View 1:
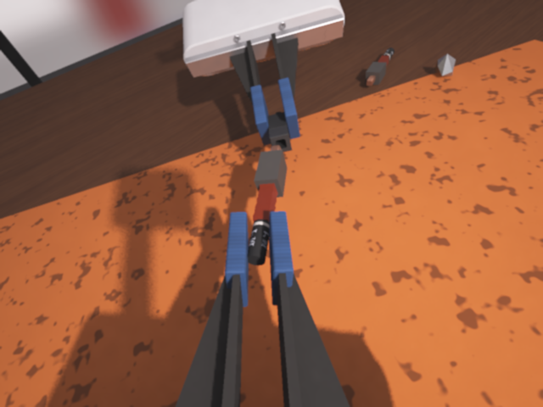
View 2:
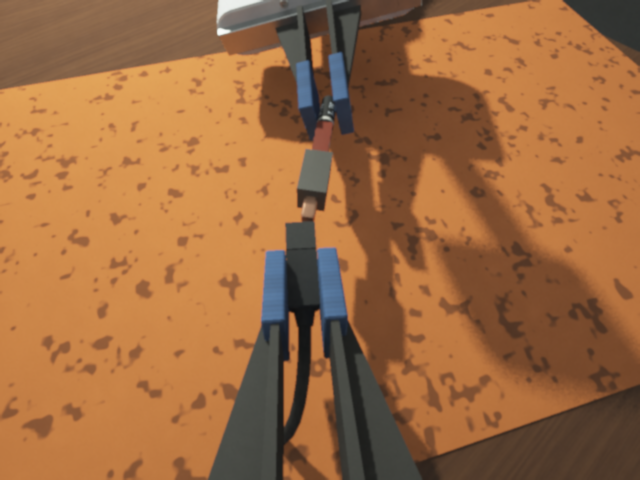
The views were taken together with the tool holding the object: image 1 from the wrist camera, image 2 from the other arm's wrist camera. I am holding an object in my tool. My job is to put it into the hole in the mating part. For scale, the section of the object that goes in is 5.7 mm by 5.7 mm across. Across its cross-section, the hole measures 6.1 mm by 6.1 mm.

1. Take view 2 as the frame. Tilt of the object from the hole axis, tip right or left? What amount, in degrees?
12 deg left
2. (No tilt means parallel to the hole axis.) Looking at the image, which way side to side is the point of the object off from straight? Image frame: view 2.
Left
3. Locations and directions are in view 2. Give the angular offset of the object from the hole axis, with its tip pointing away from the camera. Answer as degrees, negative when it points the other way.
-8
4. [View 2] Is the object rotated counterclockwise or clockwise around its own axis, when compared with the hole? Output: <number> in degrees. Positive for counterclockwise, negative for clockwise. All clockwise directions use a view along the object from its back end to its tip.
0
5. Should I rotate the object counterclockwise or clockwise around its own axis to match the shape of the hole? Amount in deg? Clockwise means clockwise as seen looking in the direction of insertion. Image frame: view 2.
0 deg
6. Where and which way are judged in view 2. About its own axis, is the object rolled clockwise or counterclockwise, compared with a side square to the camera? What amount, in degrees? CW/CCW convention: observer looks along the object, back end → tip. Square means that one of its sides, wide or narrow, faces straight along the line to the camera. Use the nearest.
Can't tell exactly from this view: probably between 11 deg clockwise and 23 deg counterclockwise. I'd look again from closer, or from another side.
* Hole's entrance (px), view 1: (281, 144)
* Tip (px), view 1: (276, 148)
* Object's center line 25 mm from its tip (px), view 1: (270, 178)
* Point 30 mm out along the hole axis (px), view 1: (285, 172)
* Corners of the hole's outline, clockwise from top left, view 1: (275, 141), (285, 138), (287, 147), (277, 150)
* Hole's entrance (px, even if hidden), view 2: (300, 227)
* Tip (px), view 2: (307, 220)
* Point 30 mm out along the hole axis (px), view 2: (297, 165)
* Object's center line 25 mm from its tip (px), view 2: (316, 174)
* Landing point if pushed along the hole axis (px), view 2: (307, 227)
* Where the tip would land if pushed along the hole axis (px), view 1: (276, 146)
